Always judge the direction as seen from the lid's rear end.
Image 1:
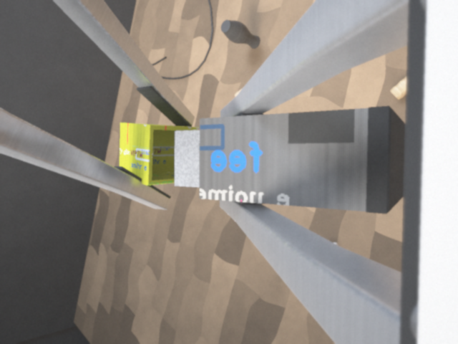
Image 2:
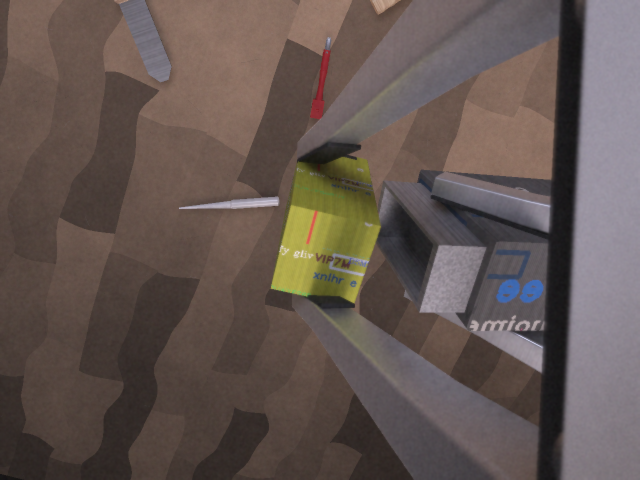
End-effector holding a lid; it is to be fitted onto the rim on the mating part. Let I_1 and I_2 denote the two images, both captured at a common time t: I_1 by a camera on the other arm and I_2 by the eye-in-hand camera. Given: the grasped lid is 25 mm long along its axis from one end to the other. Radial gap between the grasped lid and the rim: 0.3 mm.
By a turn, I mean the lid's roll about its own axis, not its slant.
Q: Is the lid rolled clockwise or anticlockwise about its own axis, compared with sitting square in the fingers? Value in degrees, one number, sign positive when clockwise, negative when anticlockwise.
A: 27.2
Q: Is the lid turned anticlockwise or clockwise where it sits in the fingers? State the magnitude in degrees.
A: 27.2° clockwise
